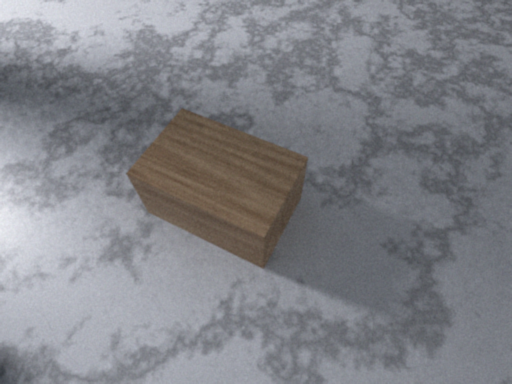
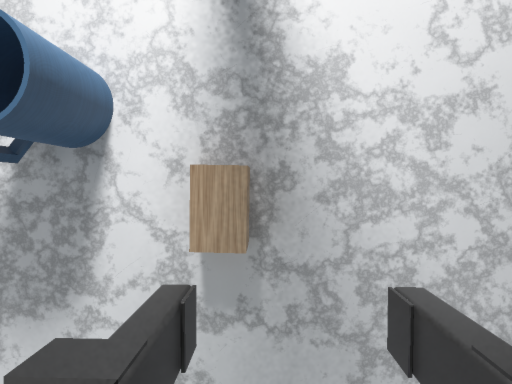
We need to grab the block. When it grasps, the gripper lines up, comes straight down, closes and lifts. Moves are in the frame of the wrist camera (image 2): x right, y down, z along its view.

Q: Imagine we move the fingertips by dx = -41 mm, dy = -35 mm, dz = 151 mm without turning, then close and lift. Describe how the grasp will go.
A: It's held firmly, and lifts cleanly.

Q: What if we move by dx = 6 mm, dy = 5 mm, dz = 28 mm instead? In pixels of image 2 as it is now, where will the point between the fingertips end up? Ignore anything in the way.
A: (297, 300)

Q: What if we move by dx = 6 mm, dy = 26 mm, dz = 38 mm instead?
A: (293, 335)
